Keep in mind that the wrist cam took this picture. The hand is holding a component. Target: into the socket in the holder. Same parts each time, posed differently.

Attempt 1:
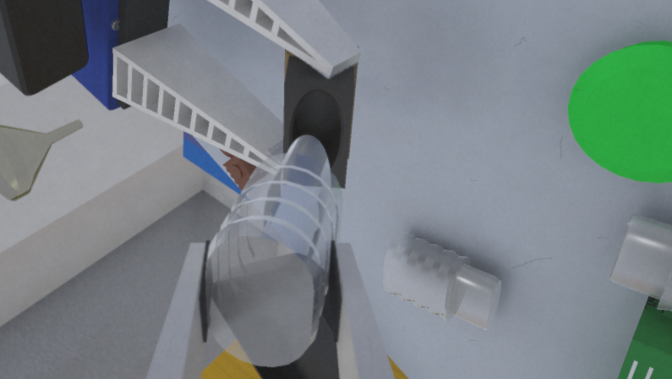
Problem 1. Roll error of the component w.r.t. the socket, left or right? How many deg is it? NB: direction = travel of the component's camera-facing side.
0.0 degrees
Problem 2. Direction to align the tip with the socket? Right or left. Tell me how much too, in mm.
Right, 2 mm
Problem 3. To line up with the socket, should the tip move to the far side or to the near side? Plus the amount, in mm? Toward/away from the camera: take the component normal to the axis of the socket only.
Far side, 3 mm
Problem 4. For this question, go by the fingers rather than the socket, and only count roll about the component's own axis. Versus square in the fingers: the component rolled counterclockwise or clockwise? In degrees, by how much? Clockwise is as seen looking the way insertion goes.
Clockwise, 1.6 degrees
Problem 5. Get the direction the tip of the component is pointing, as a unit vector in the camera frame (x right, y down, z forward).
[0.24, -0.43, 0.87]

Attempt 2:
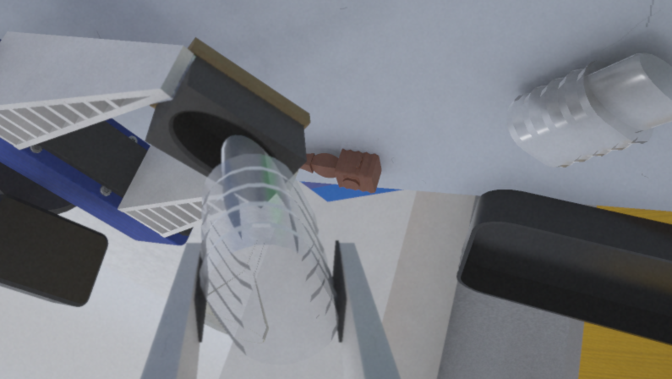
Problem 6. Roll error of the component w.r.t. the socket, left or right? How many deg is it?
Right, 27.9 degrees
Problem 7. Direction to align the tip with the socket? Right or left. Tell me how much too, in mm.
Left, 9 mm
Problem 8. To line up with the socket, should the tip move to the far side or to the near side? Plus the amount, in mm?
Near side, 8 mm
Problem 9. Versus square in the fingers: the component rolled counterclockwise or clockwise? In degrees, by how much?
Counterclockwise, 25.5 degrees
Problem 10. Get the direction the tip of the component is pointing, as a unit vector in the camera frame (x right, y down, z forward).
[-0.09, -0.47, 0.88]

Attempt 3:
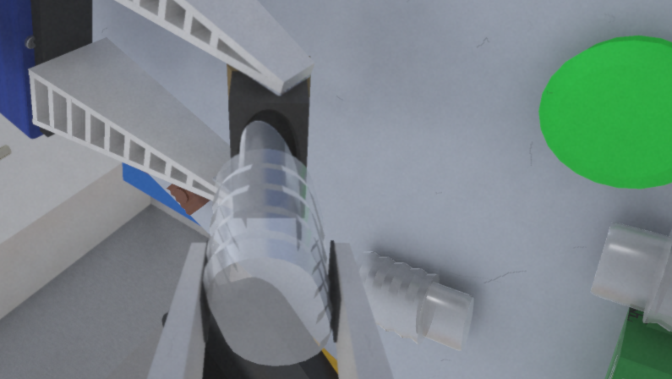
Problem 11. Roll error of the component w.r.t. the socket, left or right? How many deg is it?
Left, 15.3 degrees
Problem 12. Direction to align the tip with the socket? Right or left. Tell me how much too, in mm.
0 mm
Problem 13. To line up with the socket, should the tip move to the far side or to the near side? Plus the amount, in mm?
0 mm
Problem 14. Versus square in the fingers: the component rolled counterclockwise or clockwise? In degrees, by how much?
Counterclockwise, 15.3 degrees
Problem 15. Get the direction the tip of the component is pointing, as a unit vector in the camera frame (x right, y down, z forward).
[0.00, -0.57, 0.82]

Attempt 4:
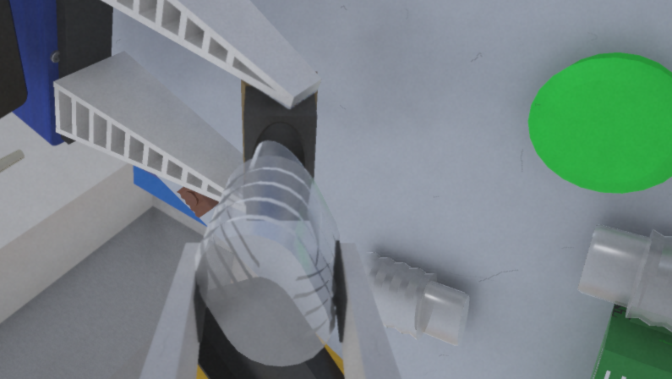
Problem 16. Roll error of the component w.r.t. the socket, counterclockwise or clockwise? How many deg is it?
Counterclockwise, 27.3 degrees
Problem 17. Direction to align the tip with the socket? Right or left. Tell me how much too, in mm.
Left, 3 mm
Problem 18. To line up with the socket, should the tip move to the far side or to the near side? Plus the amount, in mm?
Far side, 5 mm
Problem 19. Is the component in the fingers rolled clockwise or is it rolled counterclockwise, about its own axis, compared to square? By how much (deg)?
Counterclockwise, 26.6 degrees
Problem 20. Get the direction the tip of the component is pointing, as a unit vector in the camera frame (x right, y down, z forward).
[0.13, -0.40, 0.91]

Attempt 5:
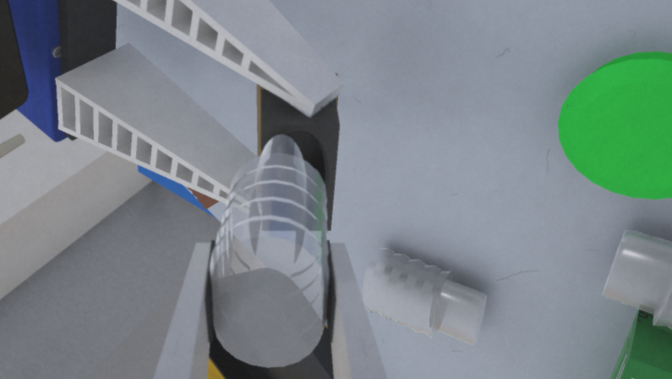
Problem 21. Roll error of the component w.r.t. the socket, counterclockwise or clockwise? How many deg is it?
0.0 degrees
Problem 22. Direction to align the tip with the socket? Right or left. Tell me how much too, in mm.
Right, 5 mm
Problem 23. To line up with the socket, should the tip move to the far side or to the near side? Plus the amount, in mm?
Far side, 2 mm
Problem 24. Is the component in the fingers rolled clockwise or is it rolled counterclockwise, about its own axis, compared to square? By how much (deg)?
Clockwise, 0.4 degrees
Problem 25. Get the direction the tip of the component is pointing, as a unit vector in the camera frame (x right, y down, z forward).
[0.07, -0.43, 0.90]

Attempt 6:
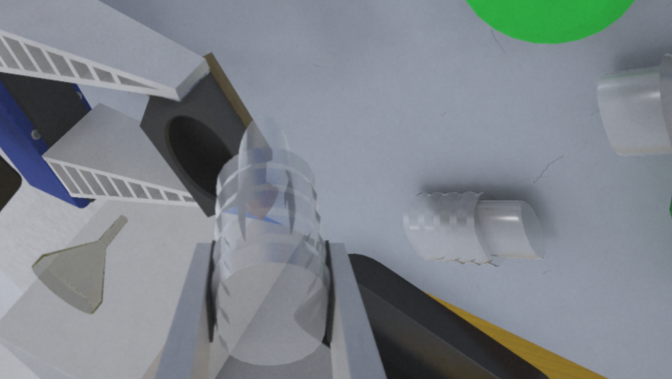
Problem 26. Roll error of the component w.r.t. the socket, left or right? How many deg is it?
Right, 27.2 degrees
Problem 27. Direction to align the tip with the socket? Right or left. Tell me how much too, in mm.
Left, 17 mm
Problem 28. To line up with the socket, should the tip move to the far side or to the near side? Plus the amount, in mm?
Far side, 12 mm
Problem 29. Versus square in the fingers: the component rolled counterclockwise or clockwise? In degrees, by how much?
Clockwise, 0.1 degrees
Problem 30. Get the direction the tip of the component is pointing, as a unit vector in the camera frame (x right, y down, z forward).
[-0.04, -0.61, 0.79]
